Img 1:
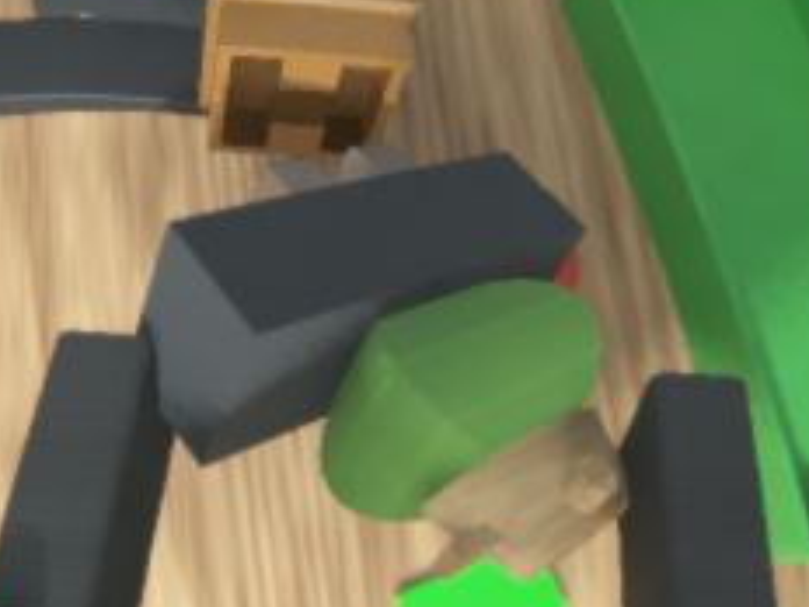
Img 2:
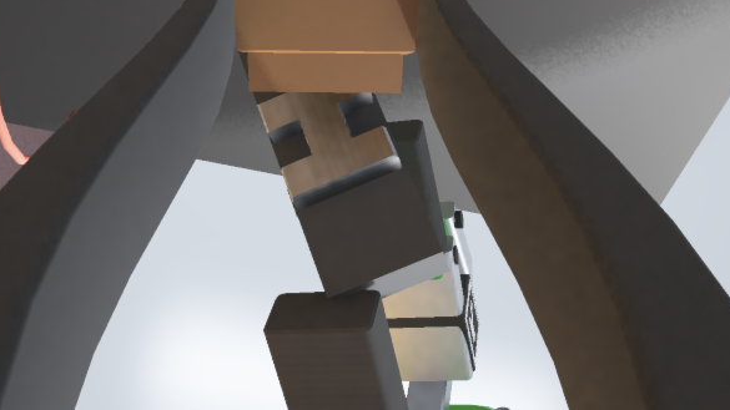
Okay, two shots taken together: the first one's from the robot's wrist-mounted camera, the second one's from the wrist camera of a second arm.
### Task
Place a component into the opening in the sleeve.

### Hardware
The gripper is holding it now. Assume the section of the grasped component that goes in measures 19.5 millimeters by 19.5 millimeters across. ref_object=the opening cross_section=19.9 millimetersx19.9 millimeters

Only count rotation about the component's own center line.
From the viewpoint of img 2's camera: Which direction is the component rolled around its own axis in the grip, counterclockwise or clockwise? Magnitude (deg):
26° counterclockwise

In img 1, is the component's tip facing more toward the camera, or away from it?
Away
